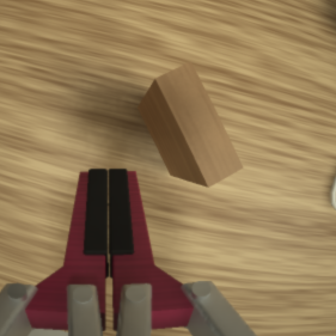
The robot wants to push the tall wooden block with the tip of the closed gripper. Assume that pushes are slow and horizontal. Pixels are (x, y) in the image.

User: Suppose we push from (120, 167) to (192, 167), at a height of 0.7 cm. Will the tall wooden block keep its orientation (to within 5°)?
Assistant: No

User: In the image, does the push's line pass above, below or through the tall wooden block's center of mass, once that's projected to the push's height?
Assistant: Below it

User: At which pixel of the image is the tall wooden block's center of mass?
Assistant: (179, 131)
